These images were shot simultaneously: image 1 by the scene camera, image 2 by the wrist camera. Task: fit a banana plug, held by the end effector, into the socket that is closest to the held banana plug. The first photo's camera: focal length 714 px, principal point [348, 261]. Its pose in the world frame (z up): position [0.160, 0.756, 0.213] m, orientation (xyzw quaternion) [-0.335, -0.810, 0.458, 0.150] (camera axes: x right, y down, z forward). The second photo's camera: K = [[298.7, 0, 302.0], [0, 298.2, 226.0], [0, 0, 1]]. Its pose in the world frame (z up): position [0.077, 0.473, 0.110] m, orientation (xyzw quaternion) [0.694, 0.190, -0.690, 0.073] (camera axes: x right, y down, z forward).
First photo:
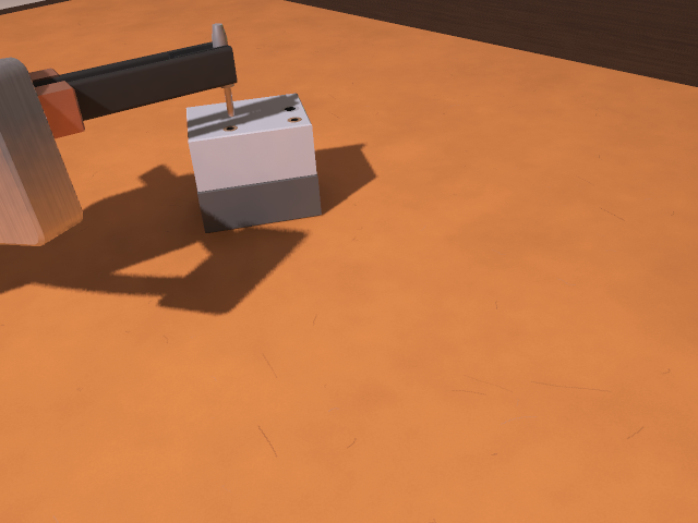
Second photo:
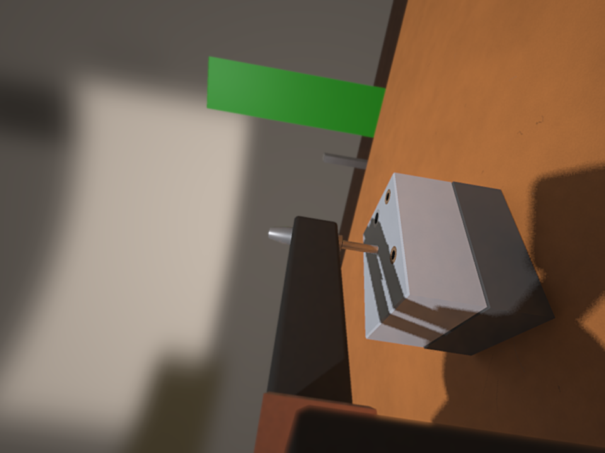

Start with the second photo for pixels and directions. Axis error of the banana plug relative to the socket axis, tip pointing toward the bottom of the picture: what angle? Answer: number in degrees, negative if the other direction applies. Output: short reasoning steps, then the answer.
Tip at [377, 250]
50 mm back along its center line: [273, 233]
If it were straight, that would be at [273, 233]
The difference has a component of 0.2 px toward the top of the picture
At about 2.14 px/mm, that's 0.2 / 2.14 = 0.1 mm
Its tail end leans asin(0.1 / 50) = 0° that way
So: 0
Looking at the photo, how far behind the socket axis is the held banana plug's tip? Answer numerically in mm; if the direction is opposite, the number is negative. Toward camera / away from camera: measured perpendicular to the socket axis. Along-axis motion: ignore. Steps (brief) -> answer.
The second photo: tip at [377, 250], socket at [393, 255]
The first photo: tip at [231, 116], socket at [230, 128]
Let g be the gap along the axis, d the offset away from the second photo's camera, and s the offset downward in the second photo
s ≈ -1.1 mm
In the second photo it looks 7.2 mm out along the axis: 0.94 g + 0.33 d = 7.2
In the first photo it looks 1.9 mm across the axis (right is positive): 0.57 d - 0.82 s = 1.9
Solving: g = 7.0 mm, d = 1.8 mm
So: 1.8
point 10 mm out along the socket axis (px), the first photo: [227, 112]
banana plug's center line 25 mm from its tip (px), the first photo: [224, 73]
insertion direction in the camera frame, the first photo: [0.06, 0.84, 0.54]
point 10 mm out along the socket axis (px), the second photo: [372, 251]
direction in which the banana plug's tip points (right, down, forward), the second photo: [0.99, 0.16, 0.04]
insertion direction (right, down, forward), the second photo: [0.99, 0.16, 0.04]
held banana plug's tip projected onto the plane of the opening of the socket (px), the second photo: [392, 252]
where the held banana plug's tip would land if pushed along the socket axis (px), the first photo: [233, 127]
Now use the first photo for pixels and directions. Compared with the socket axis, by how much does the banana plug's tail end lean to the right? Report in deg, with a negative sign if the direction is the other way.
0
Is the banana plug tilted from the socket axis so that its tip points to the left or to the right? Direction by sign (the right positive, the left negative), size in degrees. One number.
0
